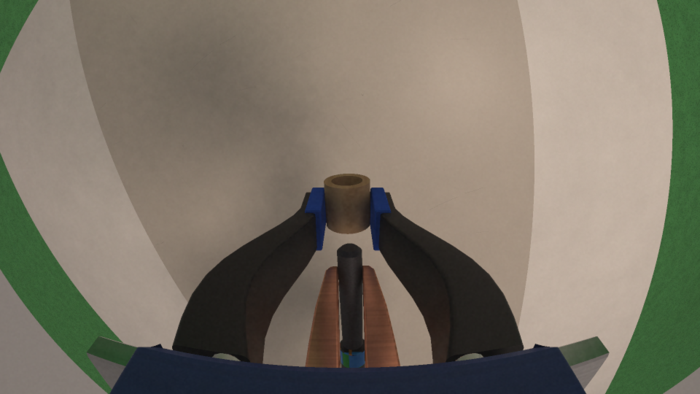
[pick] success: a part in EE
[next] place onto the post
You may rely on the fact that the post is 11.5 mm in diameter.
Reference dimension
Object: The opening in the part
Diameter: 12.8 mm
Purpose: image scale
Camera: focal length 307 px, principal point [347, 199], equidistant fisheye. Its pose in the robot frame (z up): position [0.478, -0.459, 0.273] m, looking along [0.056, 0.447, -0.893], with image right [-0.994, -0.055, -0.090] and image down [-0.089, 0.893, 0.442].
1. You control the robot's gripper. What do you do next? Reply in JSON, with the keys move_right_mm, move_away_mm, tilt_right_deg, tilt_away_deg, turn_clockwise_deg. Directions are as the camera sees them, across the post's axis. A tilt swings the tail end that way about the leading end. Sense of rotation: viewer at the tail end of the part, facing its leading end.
{"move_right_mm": 0.0, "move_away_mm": 0.0, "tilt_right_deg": 0, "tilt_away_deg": 0, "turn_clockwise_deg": 0}

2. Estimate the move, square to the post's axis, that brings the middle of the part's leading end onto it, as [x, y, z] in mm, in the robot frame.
[0.0, 0.0, 0.0]

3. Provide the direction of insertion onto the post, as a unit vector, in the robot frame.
[-0.09, 0.99, 0.07]

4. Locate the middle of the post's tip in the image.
[349, 247]

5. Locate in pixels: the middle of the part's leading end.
[348, 223]

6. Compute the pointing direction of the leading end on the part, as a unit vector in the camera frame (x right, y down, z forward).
[0.03, 0.93, 0.38]

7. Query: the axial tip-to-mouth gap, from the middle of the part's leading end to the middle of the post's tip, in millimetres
12

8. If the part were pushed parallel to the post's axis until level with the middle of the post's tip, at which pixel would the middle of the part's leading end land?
[349, 247]

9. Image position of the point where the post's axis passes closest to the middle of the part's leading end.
[348, 223]

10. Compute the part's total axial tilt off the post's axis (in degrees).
0
